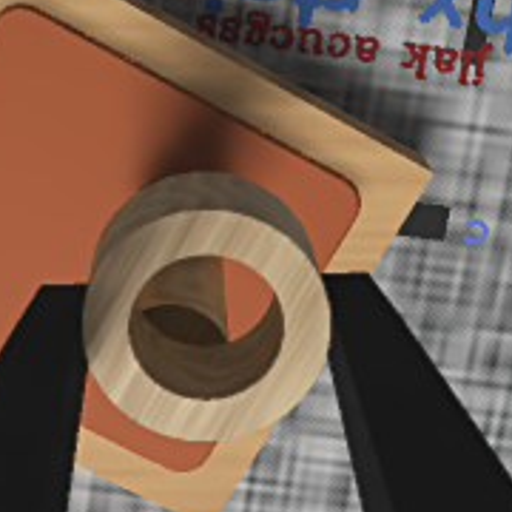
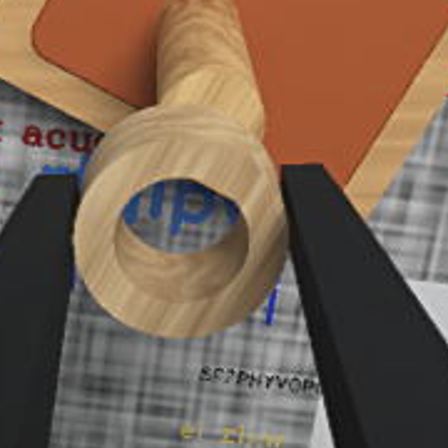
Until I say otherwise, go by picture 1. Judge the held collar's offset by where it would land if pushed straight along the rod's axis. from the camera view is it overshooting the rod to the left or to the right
to the right
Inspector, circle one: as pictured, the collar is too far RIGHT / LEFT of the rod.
Right
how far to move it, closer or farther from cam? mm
farther, 11.7 mm
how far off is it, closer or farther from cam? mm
closer, 11.7 mm
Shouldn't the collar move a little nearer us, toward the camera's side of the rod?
No
